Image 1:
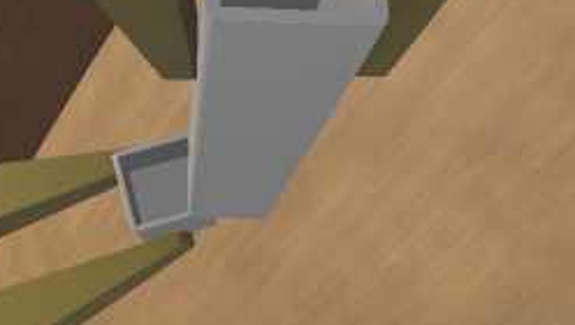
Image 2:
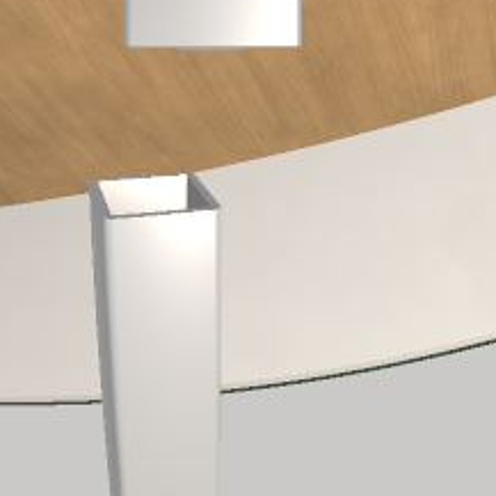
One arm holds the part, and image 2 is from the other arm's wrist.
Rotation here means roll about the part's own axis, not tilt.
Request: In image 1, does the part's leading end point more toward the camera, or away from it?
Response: Away
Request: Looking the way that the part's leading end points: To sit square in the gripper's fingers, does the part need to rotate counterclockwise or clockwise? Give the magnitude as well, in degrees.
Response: Clockwise, 0.1°
